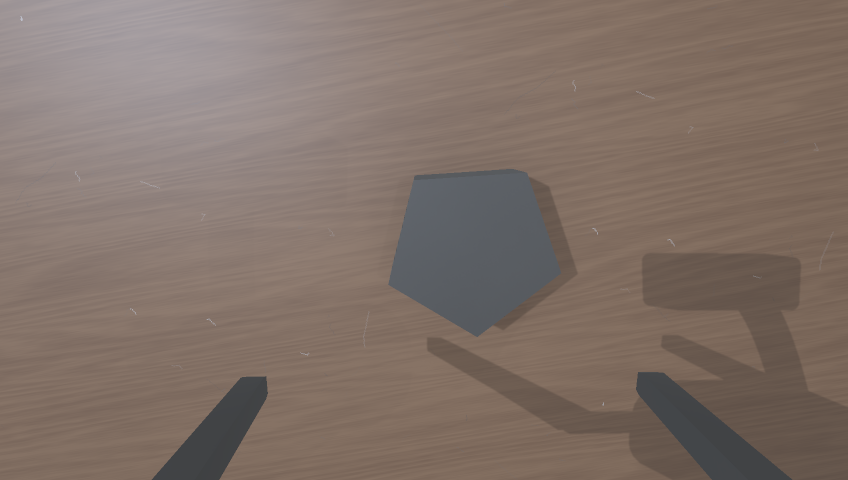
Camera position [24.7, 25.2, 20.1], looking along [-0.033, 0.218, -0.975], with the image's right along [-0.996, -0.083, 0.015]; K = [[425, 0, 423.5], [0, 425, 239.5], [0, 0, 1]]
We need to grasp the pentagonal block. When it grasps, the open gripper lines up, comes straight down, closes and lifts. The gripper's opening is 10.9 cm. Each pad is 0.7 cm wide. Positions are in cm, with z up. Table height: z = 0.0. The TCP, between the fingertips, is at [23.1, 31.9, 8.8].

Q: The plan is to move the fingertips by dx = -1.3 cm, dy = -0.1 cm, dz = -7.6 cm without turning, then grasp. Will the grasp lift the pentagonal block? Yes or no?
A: No

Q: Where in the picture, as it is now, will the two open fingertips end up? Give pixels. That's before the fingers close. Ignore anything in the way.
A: [351, 294] and [583, 292]

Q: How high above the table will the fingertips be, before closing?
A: 1.2 cm

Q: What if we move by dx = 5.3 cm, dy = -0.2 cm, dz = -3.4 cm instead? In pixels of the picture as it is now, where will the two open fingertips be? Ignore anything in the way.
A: [154, 319] and [451, 316]

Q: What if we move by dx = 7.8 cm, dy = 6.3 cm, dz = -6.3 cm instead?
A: [143, 420] and [378, 417]

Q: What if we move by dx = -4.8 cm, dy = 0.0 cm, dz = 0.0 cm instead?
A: [429, 395] and [792, 391]
